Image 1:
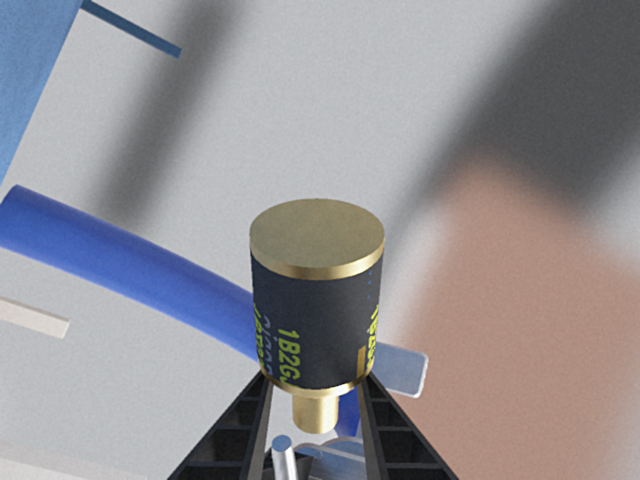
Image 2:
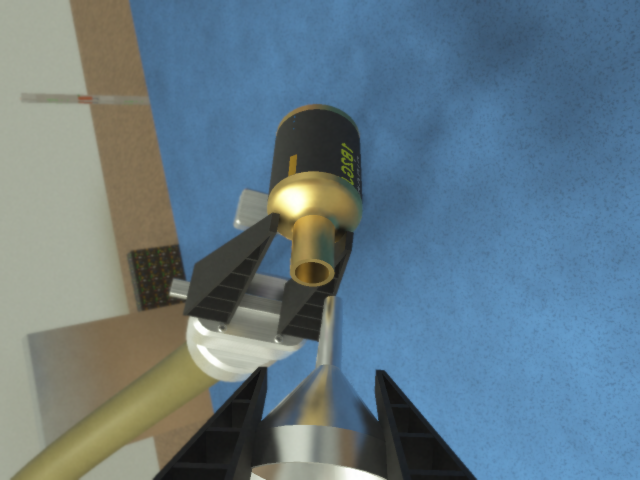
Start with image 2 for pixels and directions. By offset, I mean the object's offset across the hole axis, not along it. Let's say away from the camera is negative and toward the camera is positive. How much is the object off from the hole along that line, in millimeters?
-12.2 mm

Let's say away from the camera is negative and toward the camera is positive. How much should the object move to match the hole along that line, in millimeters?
+12.2 mm

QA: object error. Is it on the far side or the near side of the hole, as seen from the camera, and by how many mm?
Far side, 12.2 mm

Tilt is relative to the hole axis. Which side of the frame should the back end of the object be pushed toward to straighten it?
Right

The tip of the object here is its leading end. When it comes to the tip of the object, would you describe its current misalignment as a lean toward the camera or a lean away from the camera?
Away

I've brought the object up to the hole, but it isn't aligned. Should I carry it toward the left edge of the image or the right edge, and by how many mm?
The left edge, 8.5 mm

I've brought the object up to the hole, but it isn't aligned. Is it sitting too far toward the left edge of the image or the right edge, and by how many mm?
The right edge, 8.5 mm
